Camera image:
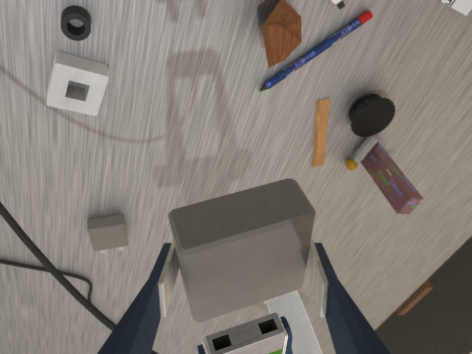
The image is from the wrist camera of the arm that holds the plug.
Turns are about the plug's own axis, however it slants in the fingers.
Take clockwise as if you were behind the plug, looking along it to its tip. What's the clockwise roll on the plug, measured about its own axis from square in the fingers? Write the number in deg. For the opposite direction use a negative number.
-19.6
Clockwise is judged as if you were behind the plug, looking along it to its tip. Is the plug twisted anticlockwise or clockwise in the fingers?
anticlockwise
